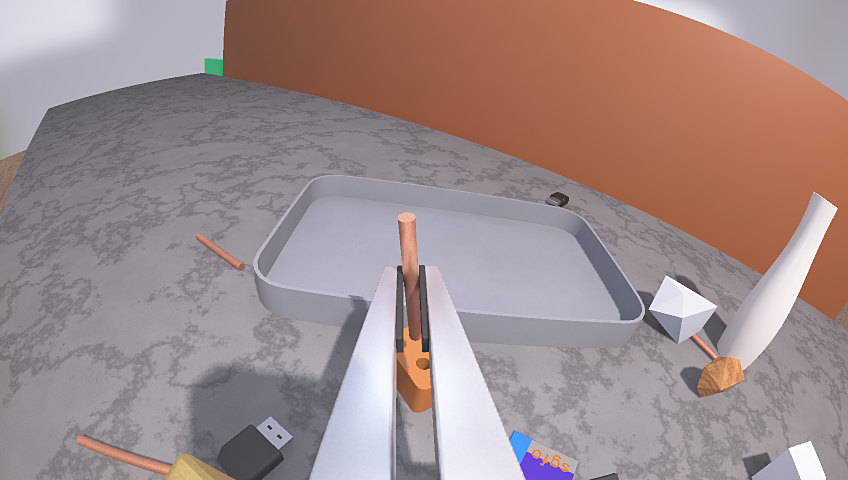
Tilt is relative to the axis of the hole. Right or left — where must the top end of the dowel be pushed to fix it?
It must be pushed to the right.
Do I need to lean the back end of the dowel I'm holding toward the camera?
No.
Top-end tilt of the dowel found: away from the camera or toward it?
The top end is tilted 7° toward the camera.
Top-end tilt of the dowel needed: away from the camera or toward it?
The top end needs tilting 7° away from the camera.
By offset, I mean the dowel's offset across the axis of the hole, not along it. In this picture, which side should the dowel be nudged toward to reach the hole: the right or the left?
It should be nudged toward the right.
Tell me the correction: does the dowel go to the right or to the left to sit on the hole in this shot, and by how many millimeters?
To the right, 5.8 millimeters
